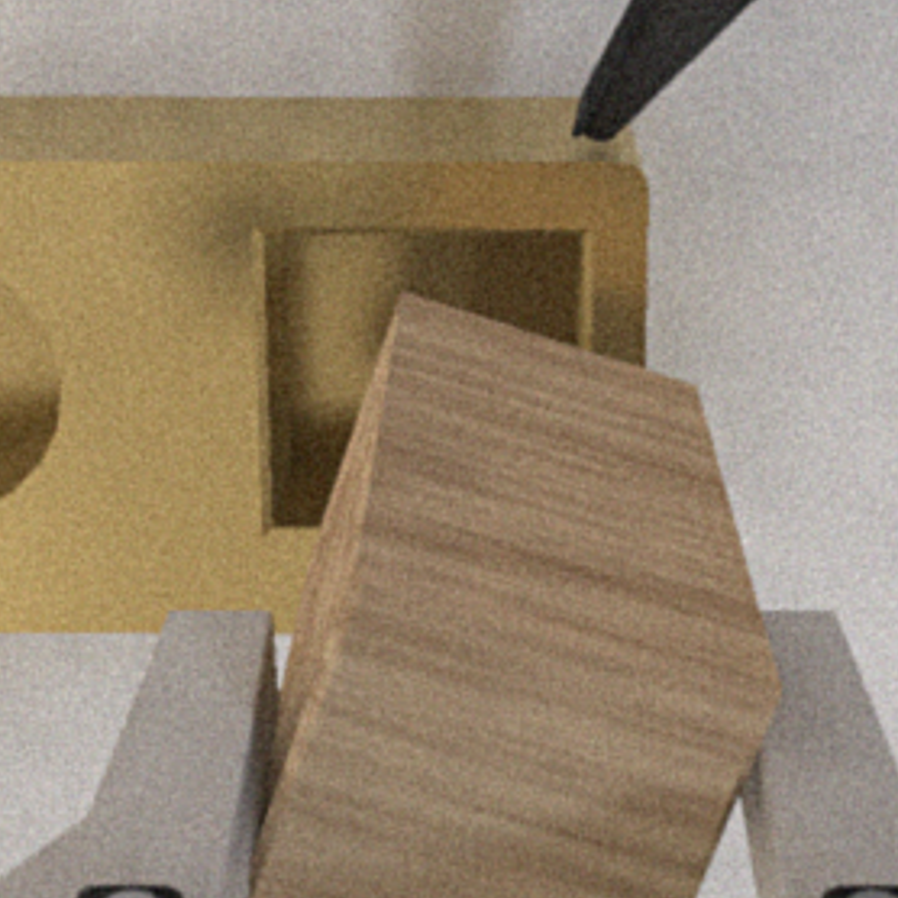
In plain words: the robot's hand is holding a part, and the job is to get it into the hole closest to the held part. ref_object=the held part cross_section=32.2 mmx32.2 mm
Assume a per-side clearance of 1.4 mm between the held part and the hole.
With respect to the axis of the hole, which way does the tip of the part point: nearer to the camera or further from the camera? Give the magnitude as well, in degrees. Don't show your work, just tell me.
0 degrees
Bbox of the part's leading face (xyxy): [321, 299, 683, 633]
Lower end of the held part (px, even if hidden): [500, 470]

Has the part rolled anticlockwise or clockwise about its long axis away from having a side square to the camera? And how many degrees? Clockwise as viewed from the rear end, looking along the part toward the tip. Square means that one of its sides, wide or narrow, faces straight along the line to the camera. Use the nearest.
Clockwise, 19 degrees
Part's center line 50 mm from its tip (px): [499, 792]
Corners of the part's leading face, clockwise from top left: [408, 299], [683, 386], [588, 633], [321, 552]
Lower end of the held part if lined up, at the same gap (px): [419, 425]
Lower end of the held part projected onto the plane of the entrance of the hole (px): [501, 431]
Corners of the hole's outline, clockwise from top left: [261, 236], [583, 237], [580, 533], [271, 531]
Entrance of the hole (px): [424, 387]
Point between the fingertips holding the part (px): [502, 660]

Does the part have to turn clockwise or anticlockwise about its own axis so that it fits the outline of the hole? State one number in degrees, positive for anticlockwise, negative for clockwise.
19

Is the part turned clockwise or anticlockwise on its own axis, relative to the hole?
Clockwise

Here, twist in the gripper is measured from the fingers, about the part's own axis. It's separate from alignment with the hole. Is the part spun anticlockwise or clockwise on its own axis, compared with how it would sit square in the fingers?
Clockwise

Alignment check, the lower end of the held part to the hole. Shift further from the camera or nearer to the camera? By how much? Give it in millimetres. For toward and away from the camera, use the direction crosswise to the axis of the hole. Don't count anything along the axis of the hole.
Nearer, 4.5 mm

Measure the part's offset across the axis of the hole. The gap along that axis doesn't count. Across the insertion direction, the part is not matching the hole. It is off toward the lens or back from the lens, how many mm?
Back from the lens, 4.5 mm.
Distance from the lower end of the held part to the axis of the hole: 9.9 mm
